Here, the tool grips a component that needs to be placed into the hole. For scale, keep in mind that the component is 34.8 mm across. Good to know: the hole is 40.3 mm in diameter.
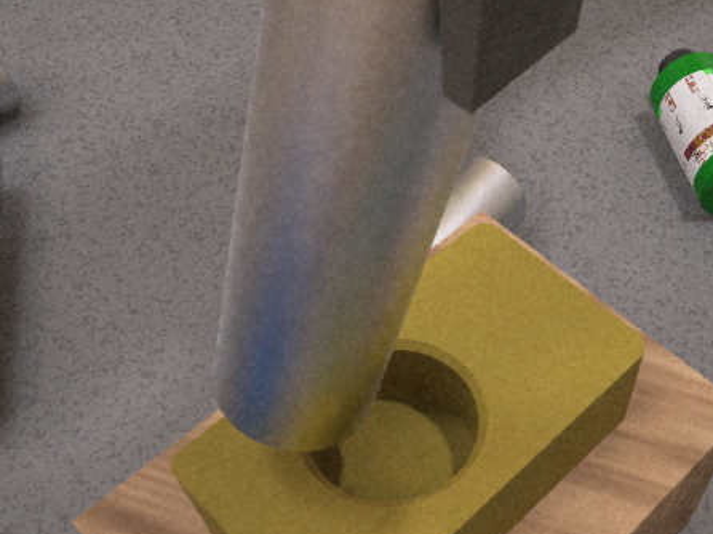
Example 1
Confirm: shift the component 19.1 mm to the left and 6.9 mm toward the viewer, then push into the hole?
Not yet. That move goes the wrong way. Swing the component's top 17.8 degrees to the left, pivoting on its leading end. Shift the component 19.1 mm to the right and 6.9 mm toward the viewer. Then slide it straight in.
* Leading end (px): [295, 384]
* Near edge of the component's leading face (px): [309, 451]
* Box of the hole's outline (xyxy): [303, 345, 478, 497]
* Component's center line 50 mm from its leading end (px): [336, 220]
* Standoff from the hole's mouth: 12.2 mm
